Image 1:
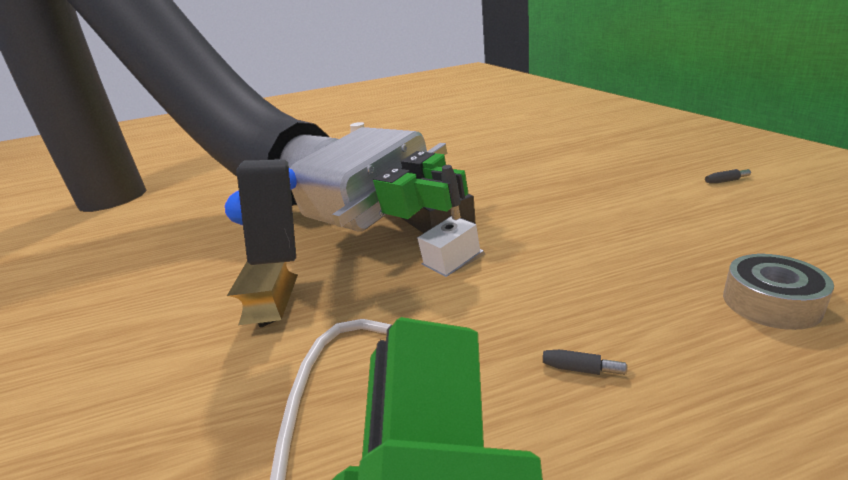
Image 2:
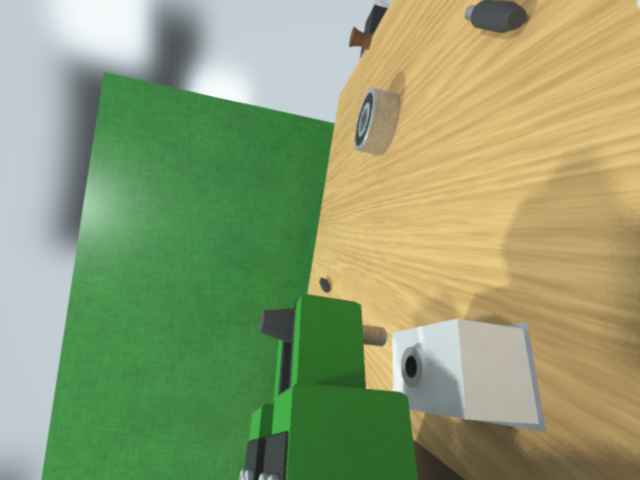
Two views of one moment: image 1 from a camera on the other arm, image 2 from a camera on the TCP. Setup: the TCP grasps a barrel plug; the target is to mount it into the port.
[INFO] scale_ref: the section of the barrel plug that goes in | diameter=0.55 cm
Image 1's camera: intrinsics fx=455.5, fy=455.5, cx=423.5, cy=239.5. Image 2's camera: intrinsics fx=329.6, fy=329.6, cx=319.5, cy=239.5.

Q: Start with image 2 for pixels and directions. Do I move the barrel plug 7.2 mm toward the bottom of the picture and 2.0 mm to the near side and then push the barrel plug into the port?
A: Yes. It's already straight, so go ahead.
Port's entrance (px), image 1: (449, 226)
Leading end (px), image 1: (456, 218)
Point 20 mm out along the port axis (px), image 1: (443, 200)
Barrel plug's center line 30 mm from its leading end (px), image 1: (448, 176)
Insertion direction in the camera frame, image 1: [0.19, 0.83, 0.52]
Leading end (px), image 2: (384, 337)
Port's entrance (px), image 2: (411, 366)
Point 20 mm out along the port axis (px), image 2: (346, 359)
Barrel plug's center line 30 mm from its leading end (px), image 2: (284, 324)
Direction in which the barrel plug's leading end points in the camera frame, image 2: [0.95, 0.19, 0.26]
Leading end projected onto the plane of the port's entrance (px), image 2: (408, 340)
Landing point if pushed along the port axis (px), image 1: (458, 229)
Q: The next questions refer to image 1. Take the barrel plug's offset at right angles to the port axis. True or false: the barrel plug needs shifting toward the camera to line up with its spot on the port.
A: False
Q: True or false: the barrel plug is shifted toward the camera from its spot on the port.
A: True
